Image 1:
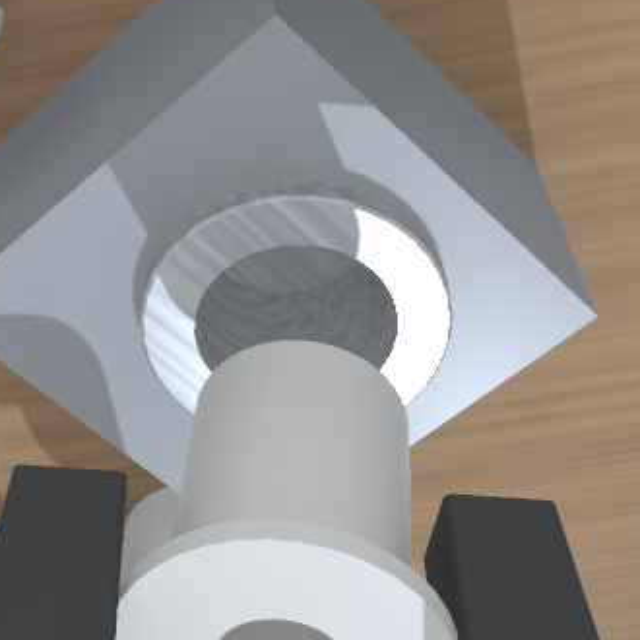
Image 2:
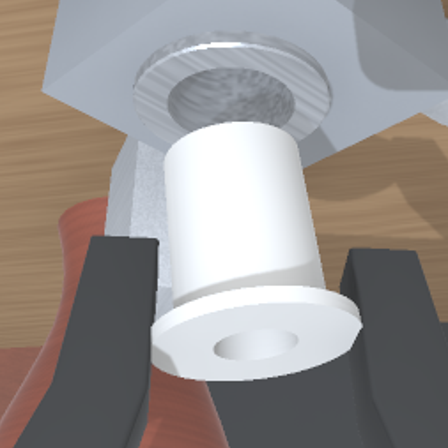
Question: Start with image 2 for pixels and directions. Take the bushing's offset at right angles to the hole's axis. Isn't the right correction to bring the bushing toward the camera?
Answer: No
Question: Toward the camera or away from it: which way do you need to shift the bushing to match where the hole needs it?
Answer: Away
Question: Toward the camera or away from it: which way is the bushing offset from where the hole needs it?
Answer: Toward
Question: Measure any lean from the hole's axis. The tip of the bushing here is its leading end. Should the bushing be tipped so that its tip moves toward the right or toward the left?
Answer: Its tip should move toward the right.
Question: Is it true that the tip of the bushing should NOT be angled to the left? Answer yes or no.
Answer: yes
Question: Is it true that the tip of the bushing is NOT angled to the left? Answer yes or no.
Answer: no
